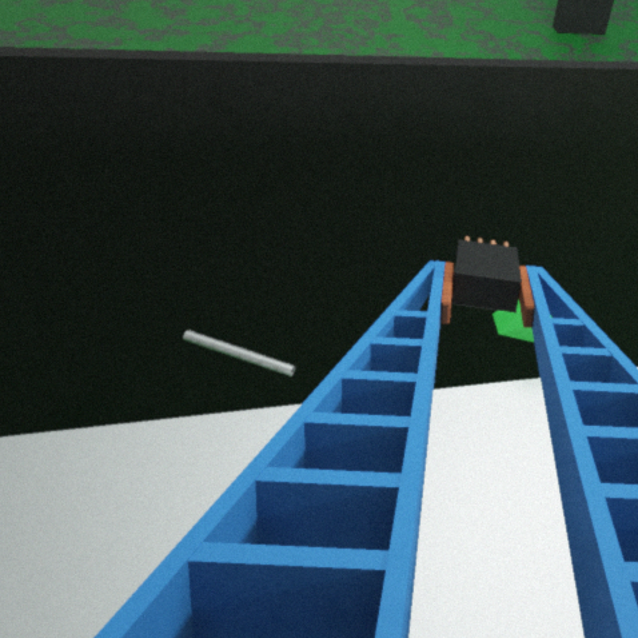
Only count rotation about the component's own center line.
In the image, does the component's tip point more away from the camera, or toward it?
Away
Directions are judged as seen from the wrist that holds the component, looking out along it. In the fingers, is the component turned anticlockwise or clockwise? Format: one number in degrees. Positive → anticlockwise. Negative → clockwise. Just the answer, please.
-5
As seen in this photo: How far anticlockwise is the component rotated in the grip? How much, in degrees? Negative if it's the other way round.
-5
